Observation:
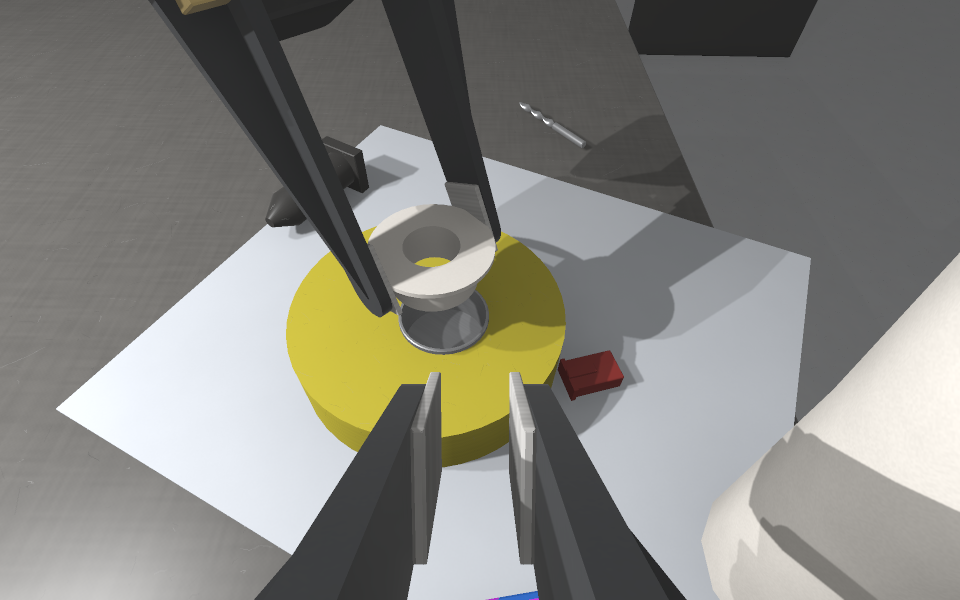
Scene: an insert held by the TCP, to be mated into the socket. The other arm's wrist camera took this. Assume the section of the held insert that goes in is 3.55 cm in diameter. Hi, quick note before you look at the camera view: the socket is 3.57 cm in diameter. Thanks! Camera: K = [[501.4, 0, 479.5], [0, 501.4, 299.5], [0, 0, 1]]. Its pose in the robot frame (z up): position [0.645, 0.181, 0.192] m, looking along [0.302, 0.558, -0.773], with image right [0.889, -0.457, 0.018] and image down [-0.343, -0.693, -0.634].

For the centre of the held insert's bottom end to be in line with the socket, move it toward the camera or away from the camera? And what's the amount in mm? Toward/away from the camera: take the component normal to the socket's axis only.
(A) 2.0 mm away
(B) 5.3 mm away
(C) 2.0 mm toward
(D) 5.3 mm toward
D
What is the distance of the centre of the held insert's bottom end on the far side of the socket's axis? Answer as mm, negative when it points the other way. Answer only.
5.3
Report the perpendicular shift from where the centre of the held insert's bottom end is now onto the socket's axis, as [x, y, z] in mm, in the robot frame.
[0.9, -6.0, 0.0]
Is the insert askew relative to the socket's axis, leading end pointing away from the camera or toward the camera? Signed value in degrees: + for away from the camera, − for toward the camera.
0.0
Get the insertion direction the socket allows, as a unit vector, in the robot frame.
[0.00, 0.00, -1.00]
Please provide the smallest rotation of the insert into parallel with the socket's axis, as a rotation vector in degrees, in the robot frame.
[0, 0, 0]
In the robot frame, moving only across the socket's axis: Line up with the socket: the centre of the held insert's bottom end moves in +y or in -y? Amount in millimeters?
6.0 mm -y
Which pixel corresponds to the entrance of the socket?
(443, 313)
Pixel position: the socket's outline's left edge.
(401, 316)
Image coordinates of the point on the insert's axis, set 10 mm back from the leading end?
(432, 259)
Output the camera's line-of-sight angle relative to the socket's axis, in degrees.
37.9
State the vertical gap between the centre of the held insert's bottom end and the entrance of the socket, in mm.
17.5
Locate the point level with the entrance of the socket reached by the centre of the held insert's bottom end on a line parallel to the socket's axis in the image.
(436, 304)
